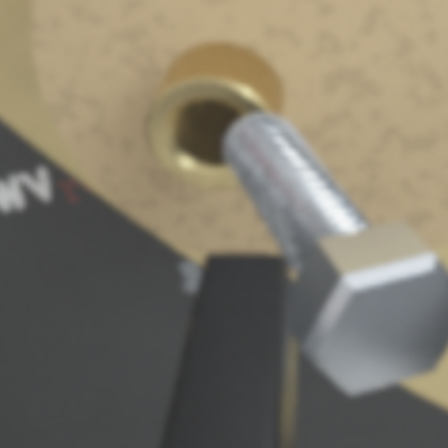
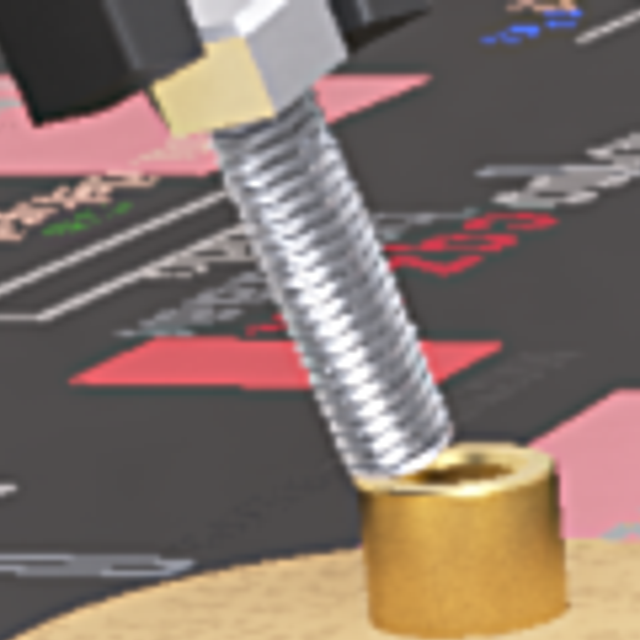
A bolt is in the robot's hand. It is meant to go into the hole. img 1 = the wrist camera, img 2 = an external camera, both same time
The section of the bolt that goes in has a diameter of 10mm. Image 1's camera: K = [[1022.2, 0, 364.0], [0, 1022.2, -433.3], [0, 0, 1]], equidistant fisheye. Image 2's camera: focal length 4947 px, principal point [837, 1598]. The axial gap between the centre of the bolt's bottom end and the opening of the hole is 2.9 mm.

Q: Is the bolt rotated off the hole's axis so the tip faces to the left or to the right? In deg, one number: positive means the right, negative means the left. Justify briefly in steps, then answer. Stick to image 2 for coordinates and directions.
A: Tip at [401, 451]
30 mm back along its center line: [272, 140]
If it were straight, that would be at [366, 92]
The difference has a component of 97.3 px to the left
At about 12.08 px/mm, that's 97.3 / 12.08 = 8.1 mm
Its tail end leans asin(8.1 / 30) = 16° that way, so its tip points to the right
Answer: +16

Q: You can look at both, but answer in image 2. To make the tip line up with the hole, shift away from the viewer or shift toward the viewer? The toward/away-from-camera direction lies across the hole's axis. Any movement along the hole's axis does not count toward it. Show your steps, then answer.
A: Image 2: tip at [401, 451], hole at [456, 467]
Image 1: tip at [259, 144], hole at [211, 136]
Let g be the gap along the axis, d the offset away from image 2's camera, and s the offset to the right in image 2
s ≈ -4.6 mm
In image 2 it looks 1.8 mm out along the axis: 0.98 g + 0.22 d = 1.8
In image 1 it looks -0.8 mm out along the axis: 0.5 g + 0.79 d - 0.36 s = -0.8
Solving: g = 3.0 mm, d = -5.0 mm
Answer: Away

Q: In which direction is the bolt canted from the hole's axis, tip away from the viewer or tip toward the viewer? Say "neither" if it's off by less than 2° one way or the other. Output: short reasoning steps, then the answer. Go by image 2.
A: If it were straight, the bolt would be seen about 78° from end-on
It's seen about 63° from end-on
Its tail end leans 78 - 63 = 15° toward the viewer, so its tip points away from the viewer
Answer: Away
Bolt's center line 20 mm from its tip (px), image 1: [311, 218]
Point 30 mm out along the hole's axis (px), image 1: [174, 260]
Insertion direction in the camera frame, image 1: [0.00, 0.06, 1.00]
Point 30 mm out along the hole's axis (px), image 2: [424, 115]
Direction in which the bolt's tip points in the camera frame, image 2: [0.30, 0.70, 0.65]
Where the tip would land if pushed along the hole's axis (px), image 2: [404, 484]
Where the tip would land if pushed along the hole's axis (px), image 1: [261, 133]
